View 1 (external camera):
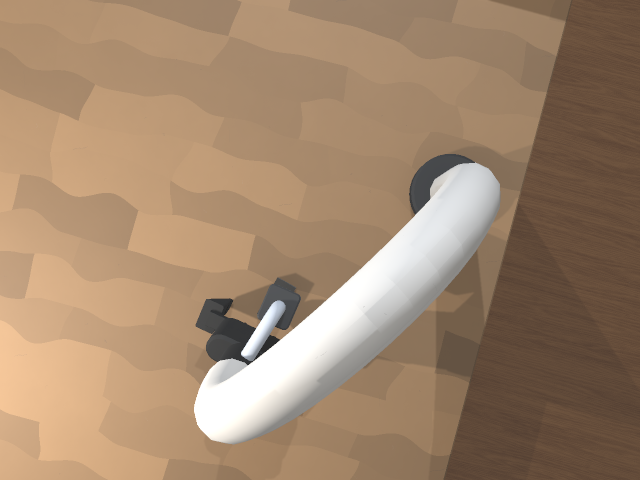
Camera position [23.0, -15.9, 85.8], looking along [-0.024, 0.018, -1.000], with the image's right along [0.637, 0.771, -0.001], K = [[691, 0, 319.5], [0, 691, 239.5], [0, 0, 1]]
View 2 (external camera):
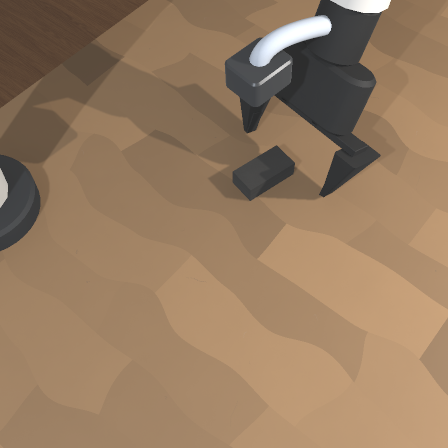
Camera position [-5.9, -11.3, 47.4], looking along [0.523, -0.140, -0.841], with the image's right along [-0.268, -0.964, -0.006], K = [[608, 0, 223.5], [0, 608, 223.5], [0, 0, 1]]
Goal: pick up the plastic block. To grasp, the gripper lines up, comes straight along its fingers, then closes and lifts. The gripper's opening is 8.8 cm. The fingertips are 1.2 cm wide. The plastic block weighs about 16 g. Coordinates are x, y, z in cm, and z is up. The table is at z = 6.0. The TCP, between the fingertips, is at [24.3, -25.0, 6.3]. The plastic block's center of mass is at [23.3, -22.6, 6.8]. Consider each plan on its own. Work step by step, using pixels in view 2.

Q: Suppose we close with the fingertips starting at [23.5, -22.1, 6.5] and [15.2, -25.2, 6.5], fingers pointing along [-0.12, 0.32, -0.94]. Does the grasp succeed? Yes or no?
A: Open fingertips: [256, 174] and [325, 247]
Their height above the table: 0.5 cm
Way in: a finger hits the plastic block at [266, 161].
Answer: No

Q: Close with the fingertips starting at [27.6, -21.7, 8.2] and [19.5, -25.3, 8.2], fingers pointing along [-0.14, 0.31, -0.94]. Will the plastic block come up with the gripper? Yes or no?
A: Open fingertips: [238, 127] and [310, 191]
Their height above the table: 2.2 cm
Way in: clear.
Between the pads: nothing. They close 0.5 cm short of it.
Answer: No

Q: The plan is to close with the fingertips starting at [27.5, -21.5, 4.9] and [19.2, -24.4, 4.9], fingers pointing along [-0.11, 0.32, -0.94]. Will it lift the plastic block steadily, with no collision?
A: Open fingertips: [236, 152] and [297, 220]
Their height above the table: -1.1 cm
Way in: a finger hits the table at [308, 207].
Answer: No.

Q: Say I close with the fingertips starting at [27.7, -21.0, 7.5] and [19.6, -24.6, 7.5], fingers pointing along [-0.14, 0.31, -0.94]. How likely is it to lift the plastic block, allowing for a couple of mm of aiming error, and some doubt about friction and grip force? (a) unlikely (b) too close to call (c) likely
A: Open fingertips: [230, 133] and [300, 197]
Their height above the table: 1.5 cm
Way in: clear.
The fingers overlap it by 0.3 cm from their tips.
Width at the pads: 2.3 cm
Once gripped, the pads press on it head-on.
Weight: about 16 g
Center of mass: [263, 172]
The pads can hold that.
Answer: c

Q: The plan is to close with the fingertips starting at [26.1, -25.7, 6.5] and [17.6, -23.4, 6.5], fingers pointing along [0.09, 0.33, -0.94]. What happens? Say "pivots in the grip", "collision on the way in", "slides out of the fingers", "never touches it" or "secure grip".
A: Open fingertips: [287, 142] and [294, 227]
Their height above the table: 0.5 cm
Way in: clear.
The fingers overlap it by 1.0 cm from their tips.
They meet a corner or a slope.
That's too steep for friction to hold.
Answer: slides out of the fingers

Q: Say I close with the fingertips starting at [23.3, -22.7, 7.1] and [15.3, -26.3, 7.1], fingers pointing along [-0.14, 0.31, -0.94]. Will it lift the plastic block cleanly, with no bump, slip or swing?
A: Open fingertips: [264, 170] and [339, 239]
Their height above the table: 1.1 cm
Way in: a finger hits the plastic block at [271, 162].
Answer: No
